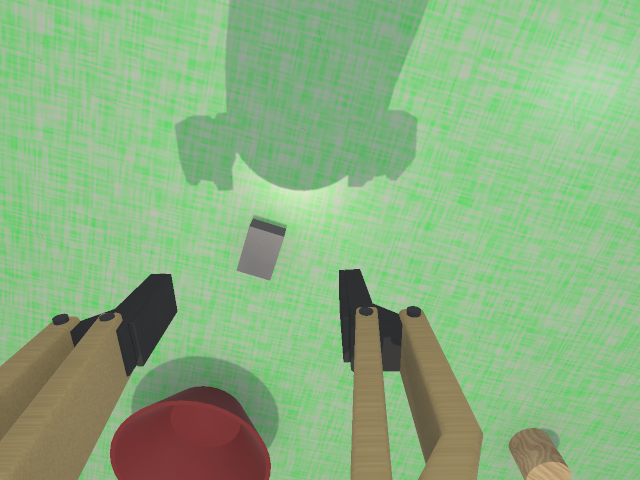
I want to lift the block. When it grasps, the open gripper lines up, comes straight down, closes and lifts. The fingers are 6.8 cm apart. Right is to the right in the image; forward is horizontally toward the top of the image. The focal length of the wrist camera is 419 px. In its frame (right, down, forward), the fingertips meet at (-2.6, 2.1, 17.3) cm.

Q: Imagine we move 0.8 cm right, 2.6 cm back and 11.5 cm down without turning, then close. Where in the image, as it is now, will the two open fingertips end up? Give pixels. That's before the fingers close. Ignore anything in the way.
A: (245, 247) and (343, 244)

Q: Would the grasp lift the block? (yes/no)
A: no

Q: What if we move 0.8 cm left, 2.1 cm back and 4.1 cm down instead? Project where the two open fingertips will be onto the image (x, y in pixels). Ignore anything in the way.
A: (189, 290) and (319, 287)

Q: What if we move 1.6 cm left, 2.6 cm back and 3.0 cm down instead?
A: (168, 310) and (304, 307)

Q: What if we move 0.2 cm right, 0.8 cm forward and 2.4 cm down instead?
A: (194, 252) and (342, 248)

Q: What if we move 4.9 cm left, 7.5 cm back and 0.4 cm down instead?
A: (97, 425) and (236, 422)

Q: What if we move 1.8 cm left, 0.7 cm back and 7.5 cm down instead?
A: (186, 242) and (302, 239)

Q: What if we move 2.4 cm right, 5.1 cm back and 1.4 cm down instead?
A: (245, 373) and (384, 370)

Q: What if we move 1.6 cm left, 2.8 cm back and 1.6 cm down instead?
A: (159, 328) and (302, 325)

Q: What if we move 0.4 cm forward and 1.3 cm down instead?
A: (183, 270) and (338, 266)
